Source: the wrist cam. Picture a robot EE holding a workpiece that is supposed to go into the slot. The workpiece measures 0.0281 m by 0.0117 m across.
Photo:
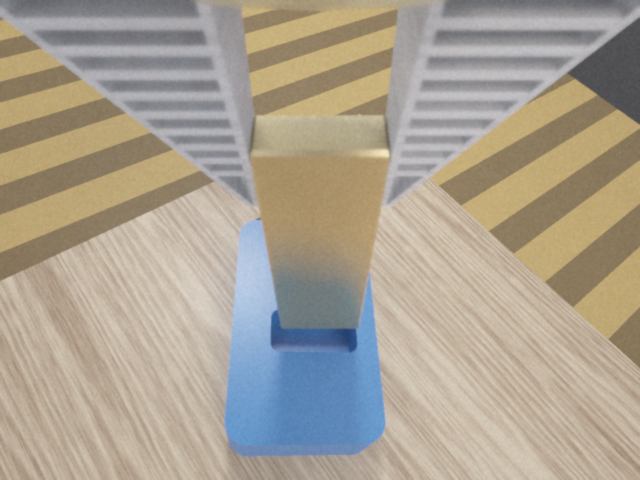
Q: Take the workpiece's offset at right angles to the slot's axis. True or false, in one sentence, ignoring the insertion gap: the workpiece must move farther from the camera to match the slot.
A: False, it must not move farther from the camera.
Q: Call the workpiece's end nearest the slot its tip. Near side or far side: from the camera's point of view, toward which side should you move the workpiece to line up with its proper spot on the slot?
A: Near side
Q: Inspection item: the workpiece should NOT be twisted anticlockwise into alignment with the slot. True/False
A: False
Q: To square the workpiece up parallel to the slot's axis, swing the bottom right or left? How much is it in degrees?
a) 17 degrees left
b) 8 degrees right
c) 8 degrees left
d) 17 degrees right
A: c
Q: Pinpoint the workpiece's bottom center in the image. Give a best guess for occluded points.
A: [319, 314]
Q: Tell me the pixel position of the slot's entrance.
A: [314, 330]
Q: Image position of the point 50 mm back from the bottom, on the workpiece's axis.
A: [320, 237]
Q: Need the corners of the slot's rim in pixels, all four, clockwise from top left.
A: [271, 308], [354, 311], [358, 352], [269, 351]
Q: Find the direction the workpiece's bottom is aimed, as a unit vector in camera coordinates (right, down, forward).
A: [0.00, 0.56, 0.83]
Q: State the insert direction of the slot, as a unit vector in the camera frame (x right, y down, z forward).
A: [-0.14, 0.55, 0.82]
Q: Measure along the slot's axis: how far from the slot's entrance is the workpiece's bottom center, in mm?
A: 13.4 mm
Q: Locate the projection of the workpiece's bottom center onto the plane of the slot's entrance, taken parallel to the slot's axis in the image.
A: [315, 328]
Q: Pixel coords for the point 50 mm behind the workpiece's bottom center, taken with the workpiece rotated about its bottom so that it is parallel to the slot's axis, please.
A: [345, 238]
